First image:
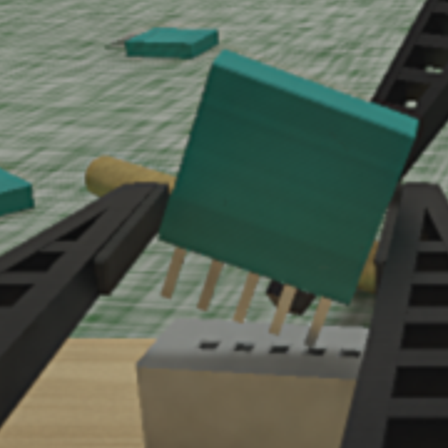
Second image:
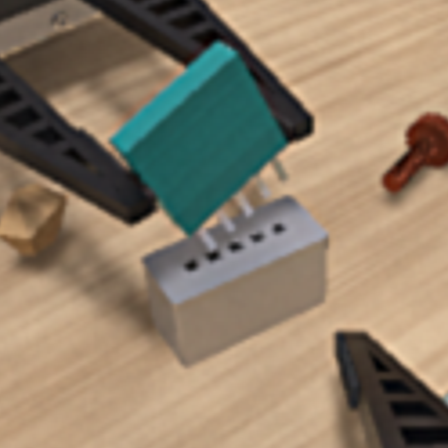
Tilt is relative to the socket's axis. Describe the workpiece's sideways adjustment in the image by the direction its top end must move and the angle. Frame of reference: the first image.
Left, 20°
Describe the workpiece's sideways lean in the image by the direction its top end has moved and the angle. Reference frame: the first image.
Right, 20°
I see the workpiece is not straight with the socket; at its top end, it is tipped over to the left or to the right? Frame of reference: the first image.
It is tipped to the right.
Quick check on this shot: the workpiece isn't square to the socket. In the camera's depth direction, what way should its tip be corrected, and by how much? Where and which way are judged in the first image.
Toward the camera, 9°
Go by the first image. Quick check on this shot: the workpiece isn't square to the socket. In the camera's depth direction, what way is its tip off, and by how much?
Away from the camera, 9°
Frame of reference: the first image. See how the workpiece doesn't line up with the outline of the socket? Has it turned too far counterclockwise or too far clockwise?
counterclockwise
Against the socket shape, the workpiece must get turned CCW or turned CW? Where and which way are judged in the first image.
CW
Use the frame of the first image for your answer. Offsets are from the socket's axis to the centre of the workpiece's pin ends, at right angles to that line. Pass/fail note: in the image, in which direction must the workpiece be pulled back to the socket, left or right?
Right
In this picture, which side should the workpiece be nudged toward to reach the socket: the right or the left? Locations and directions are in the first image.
It should be nudged toward the right.
